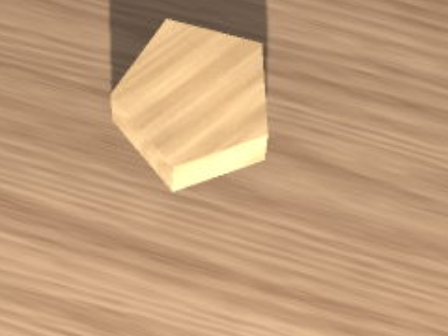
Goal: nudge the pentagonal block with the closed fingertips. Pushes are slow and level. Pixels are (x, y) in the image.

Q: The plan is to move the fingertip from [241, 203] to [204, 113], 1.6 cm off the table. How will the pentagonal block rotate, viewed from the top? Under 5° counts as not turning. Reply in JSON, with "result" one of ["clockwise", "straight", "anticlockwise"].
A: {"result": "straight"}
